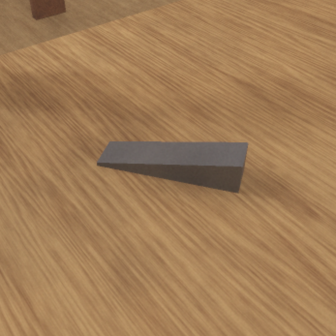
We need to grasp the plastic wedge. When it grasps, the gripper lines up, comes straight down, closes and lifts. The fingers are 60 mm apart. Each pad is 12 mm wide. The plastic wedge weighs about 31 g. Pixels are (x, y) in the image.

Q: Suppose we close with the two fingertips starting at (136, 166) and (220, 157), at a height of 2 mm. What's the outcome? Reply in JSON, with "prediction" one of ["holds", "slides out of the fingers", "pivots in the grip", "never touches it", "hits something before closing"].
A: {"prediction": "hits something before closing"}
